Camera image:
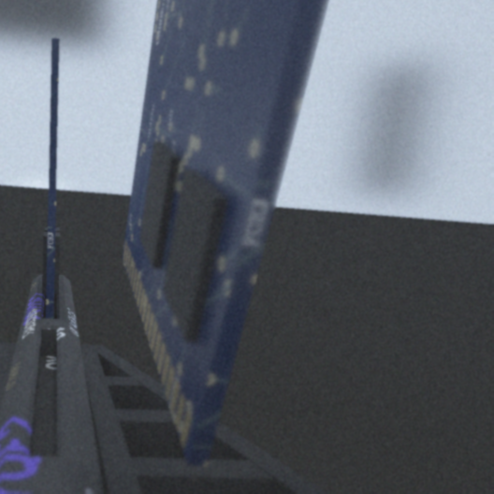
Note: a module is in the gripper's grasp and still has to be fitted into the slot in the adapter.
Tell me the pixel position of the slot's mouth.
(47, 369)
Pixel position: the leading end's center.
(150, 329)
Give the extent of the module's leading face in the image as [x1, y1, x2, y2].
[122, 260, 205, 466]
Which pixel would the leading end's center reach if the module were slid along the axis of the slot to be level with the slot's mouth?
(147, 398)
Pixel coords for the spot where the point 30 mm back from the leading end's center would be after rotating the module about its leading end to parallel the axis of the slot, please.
(161, 84)
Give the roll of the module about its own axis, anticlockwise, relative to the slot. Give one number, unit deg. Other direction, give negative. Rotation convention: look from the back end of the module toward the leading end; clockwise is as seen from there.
1
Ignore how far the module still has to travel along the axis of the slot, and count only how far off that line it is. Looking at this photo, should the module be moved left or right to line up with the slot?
It should be moved left.
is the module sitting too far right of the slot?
yes
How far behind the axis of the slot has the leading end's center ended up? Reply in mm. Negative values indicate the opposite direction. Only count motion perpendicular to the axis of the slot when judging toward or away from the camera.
-7.2
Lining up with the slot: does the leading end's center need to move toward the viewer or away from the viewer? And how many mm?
away, 7.2 mm
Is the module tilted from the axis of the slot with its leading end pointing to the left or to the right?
left
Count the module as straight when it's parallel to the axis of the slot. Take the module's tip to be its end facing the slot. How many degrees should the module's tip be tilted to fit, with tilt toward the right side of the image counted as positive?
4°
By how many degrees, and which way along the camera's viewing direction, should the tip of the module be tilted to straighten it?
16° toward the camera
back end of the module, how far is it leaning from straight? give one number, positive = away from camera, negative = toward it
-16°
